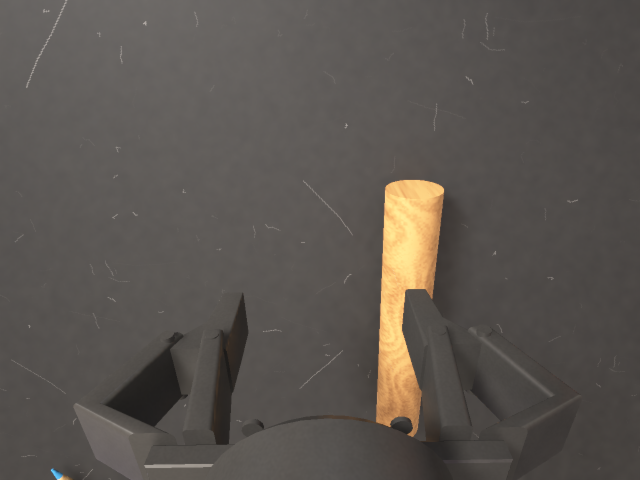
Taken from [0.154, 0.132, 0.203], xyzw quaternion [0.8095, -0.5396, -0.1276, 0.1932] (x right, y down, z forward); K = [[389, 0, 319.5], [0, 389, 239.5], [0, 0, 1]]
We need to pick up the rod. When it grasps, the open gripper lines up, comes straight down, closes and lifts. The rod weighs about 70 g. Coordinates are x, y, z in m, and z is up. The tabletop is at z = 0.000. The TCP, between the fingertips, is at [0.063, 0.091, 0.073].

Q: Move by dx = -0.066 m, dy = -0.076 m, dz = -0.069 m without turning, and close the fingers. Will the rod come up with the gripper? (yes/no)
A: yes

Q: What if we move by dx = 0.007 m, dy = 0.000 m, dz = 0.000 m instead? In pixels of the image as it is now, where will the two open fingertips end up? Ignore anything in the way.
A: [251, 300] and [412, 297]
